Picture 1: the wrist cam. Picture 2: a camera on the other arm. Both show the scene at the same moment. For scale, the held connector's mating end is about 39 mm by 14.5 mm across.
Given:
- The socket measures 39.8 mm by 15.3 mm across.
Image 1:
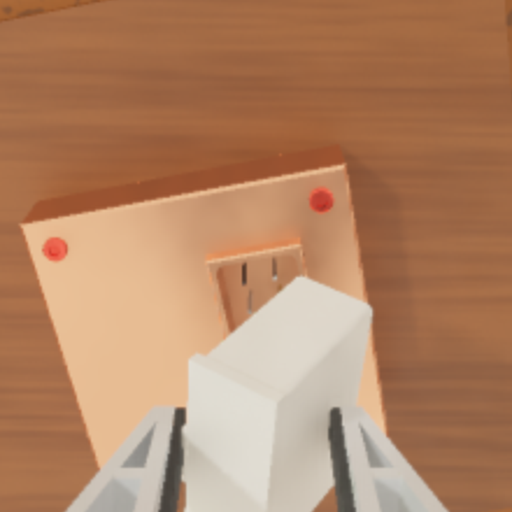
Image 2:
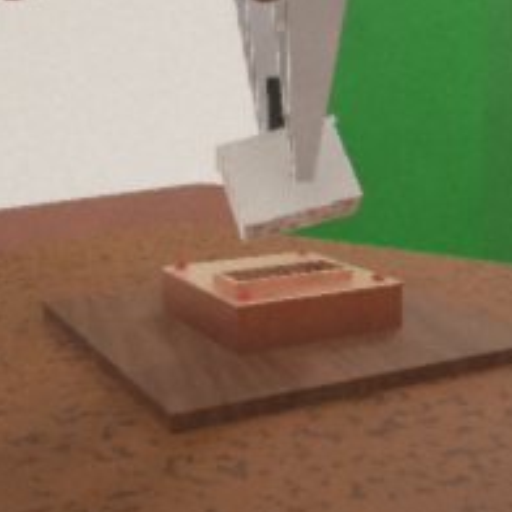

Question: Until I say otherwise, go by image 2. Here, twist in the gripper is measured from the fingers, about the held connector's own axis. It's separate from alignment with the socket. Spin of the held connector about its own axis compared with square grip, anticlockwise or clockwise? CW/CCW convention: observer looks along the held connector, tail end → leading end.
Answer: Clockwise

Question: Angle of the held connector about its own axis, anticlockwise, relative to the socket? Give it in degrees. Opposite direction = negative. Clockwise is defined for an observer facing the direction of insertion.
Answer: -19

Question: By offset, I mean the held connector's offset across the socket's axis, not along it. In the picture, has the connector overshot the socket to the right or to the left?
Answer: It has overshot to the right.

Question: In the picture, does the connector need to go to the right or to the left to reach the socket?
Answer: It needs to go to the left.

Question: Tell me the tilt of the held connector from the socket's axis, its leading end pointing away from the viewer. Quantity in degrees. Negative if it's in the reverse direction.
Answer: -30

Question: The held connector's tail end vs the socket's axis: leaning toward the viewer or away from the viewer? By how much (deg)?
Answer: 30 degrees away

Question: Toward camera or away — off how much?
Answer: 6.6 mm toward the camera.

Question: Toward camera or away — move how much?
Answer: 6.6 mm away from the camera.

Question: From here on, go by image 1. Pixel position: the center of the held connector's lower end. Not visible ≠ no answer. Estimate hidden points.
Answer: [322, 379]

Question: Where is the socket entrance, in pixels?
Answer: [274, 353]

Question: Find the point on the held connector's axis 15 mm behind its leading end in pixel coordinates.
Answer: [276, 427]

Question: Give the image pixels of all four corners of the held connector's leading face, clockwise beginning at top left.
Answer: [297, 272], [374, 305], [345, 473], [279, 440]

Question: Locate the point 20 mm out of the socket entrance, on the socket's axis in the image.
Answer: [275, 405]

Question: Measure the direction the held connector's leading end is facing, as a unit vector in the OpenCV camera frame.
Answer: [0.53, -0.48, 0.69]

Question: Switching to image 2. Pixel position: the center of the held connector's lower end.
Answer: [302, 219]

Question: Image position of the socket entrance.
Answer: [283, 270]

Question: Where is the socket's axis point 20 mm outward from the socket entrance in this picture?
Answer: [282, 210]

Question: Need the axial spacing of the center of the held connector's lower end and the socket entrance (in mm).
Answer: 17.8

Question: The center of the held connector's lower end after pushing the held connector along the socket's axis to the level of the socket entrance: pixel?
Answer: [302, 274]

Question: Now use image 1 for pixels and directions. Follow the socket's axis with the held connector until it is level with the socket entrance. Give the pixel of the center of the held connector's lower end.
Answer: [316, 335]

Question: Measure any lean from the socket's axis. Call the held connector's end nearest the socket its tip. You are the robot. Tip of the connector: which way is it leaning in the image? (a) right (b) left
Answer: a

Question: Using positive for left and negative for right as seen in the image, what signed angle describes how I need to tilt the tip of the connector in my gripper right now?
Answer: 34°
